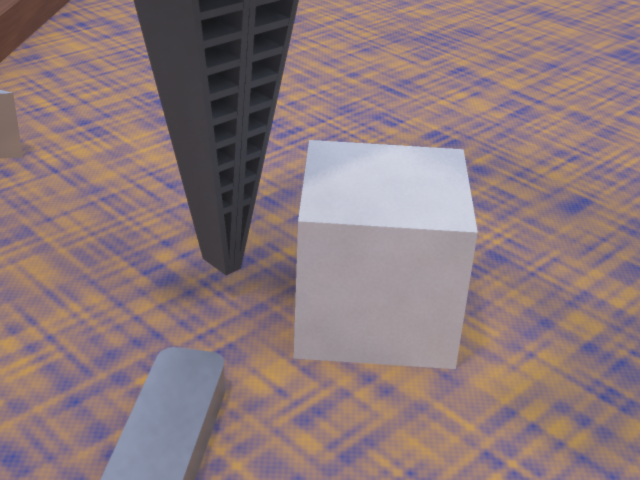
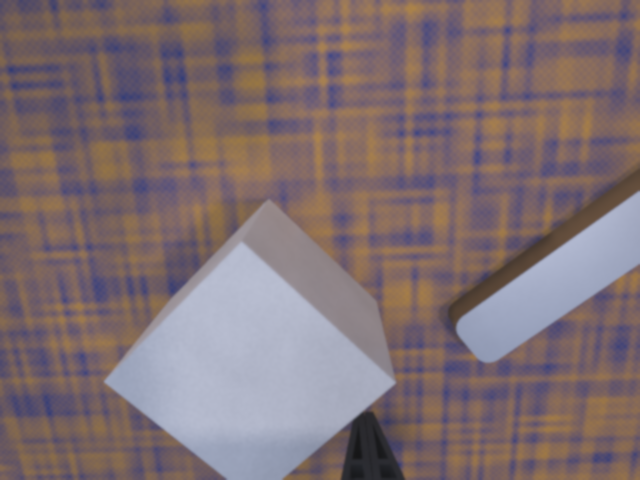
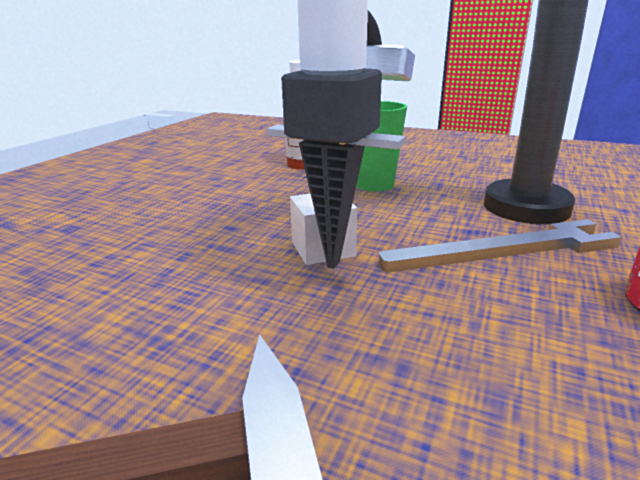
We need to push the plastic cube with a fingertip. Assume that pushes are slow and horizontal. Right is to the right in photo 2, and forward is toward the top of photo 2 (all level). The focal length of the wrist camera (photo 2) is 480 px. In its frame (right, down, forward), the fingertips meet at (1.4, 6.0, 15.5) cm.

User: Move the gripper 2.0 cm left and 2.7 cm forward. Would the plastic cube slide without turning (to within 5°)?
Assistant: Yes.

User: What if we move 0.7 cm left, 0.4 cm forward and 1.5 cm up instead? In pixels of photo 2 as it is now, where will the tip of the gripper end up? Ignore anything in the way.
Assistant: (343, 447)

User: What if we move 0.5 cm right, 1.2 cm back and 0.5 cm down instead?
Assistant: (376, 449)

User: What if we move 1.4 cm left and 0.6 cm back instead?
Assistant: (320, 442)
